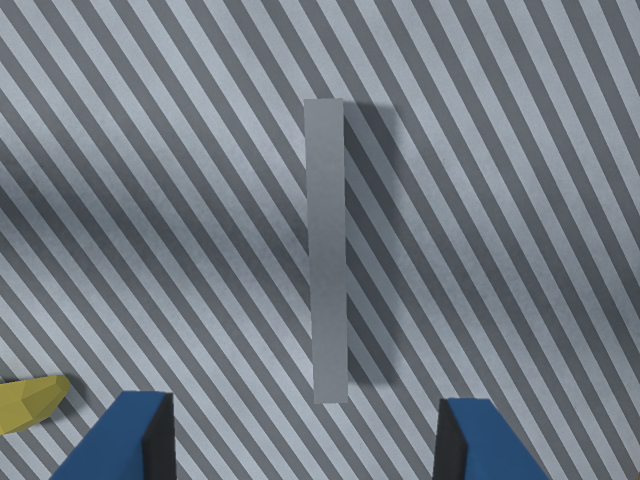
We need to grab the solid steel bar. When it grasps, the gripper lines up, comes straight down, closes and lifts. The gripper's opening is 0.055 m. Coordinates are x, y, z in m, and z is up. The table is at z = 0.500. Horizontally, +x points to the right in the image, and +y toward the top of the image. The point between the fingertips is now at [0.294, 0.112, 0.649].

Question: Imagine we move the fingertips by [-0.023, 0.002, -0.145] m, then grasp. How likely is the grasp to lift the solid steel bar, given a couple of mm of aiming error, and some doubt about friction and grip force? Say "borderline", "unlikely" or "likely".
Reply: unlikely

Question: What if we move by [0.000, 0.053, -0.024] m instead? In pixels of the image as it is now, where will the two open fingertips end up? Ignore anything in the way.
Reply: [188, 178] and [423, 185]

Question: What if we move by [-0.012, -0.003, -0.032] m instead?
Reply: [164, 379] and [364, 383]

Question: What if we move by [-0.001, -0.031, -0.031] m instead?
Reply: [207, 468] and [398, 472]

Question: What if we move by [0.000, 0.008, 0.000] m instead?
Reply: [173, 408] and [436, 413]

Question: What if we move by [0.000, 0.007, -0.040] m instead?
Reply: [211, 330] and [403, 335]

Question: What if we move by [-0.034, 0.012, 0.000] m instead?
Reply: [5, 390] and [274, 396]

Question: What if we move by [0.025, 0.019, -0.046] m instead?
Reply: [300, 286] and [488, 290]
